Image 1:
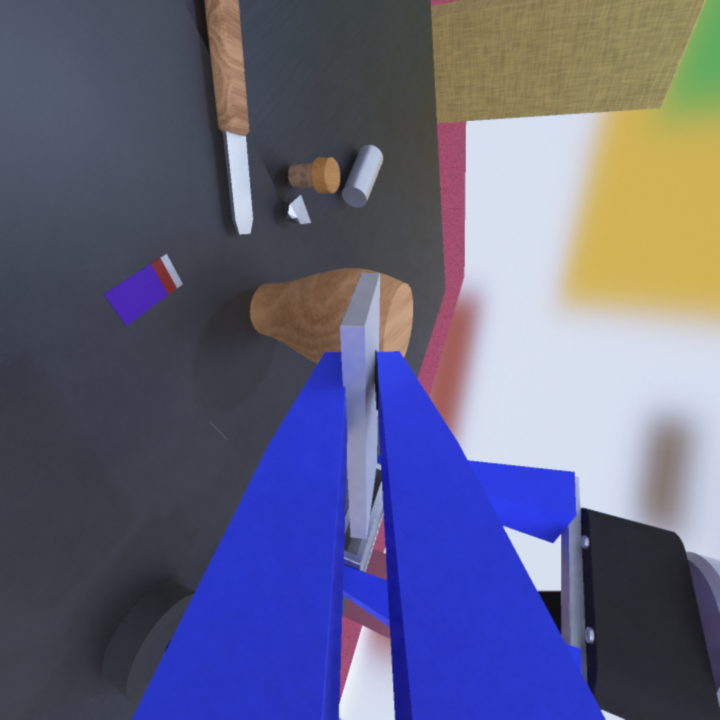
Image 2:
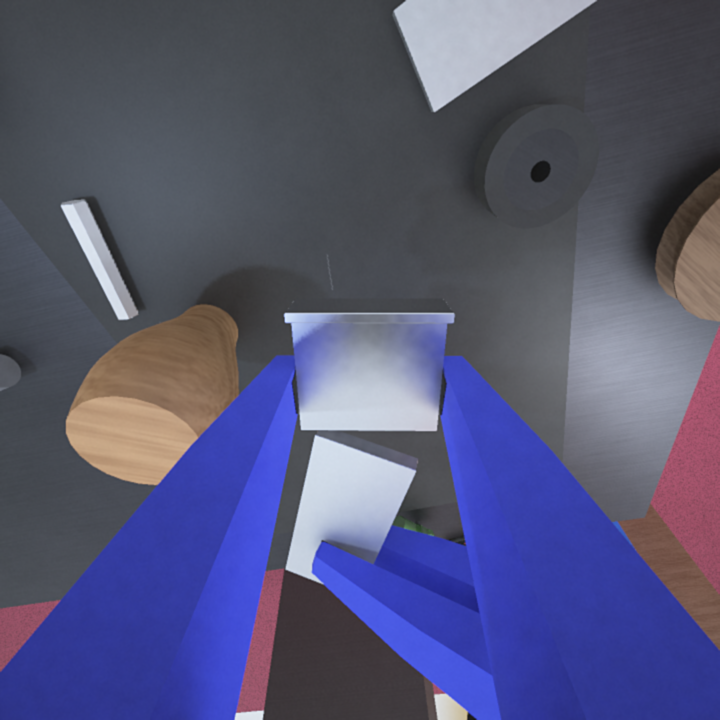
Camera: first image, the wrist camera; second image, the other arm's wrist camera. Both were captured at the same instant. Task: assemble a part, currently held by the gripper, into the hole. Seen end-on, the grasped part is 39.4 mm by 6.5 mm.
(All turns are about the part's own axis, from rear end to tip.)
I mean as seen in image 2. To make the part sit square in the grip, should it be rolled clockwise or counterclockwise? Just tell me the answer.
Clockwise

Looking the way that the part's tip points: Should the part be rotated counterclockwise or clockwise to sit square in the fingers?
Counterclockwise

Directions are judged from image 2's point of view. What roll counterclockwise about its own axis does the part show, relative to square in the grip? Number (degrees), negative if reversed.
8

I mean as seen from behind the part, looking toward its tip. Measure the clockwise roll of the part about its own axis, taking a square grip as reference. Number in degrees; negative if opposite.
8
